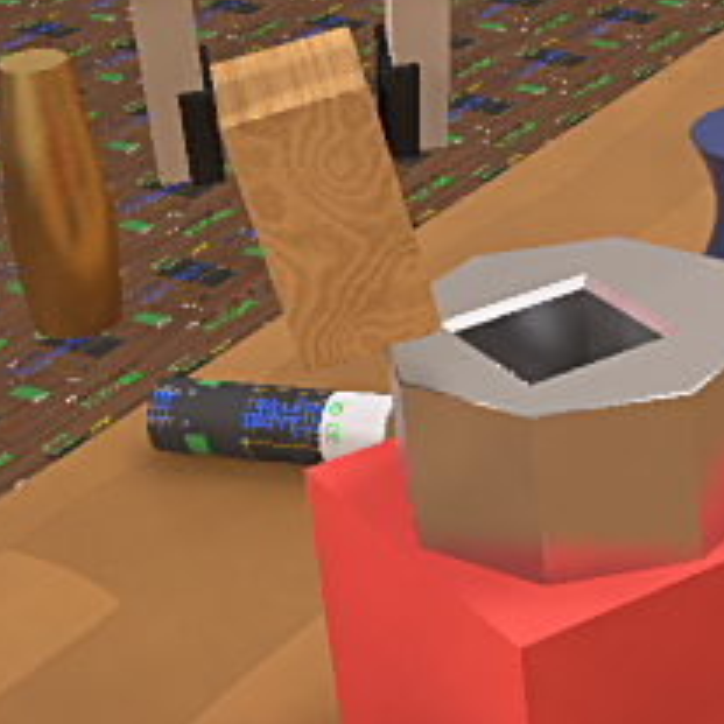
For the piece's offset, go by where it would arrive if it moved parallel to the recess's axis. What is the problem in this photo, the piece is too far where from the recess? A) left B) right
A
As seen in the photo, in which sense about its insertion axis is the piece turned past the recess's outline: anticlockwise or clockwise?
clockwise
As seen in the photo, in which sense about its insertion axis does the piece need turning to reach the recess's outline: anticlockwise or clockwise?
anticlockwise
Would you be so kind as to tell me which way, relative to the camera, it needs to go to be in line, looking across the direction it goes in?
Away from the camera
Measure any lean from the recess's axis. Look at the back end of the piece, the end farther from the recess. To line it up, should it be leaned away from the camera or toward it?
Away
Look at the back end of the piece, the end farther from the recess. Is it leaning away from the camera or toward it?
Toward it
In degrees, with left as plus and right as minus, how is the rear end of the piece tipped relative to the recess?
+9°
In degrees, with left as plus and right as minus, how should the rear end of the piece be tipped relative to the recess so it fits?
-9°
